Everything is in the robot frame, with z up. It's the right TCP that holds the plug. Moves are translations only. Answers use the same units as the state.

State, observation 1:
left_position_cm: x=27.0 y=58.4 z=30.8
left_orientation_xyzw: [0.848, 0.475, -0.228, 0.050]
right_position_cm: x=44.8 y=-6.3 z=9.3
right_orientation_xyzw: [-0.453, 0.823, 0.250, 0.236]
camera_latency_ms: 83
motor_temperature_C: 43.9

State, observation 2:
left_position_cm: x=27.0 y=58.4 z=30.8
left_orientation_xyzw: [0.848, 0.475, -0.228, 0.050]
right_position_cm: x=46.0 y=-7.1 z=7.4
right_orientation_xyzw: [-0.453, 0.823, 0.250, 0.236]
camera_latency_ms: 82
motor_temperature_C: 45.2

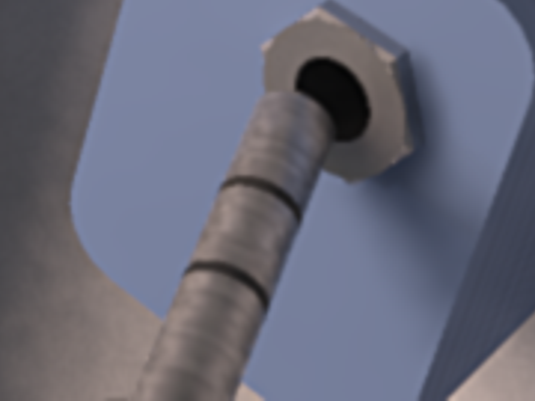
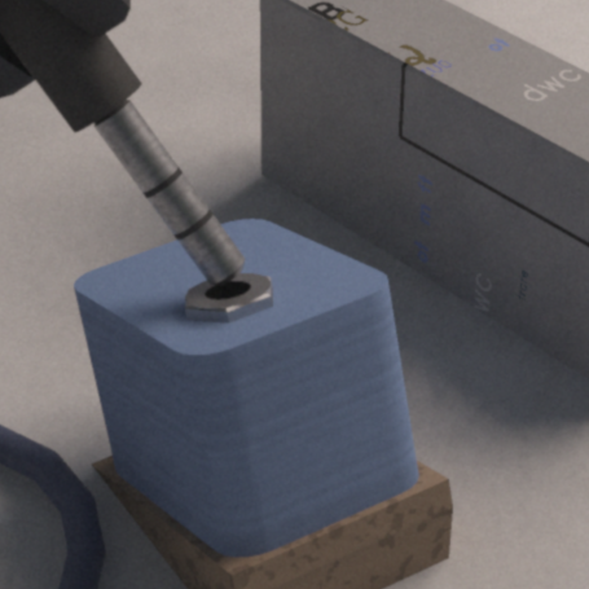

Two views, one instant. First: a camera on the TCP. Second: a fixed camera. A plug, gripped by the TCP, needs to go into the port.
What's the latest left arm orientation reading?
[0.848, 0.475, -0.228, 0.050]

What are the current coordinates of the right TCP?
x=46.0 y=-7.1 z=7.4

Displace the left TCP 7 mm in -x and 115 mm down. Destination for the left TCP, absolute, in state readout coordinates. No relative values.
x=26.3 y=58.4 z=19.3
